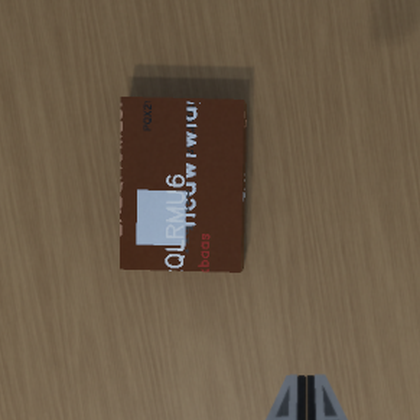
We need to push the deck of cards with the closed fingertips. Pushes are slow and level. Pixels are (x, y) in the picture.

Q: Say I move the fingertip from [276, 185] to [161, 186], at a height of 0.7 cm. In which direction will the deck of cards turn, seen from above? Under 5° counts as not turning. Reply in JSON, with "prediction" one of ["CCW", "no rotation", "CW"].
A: {"prediction": "no rotation"}
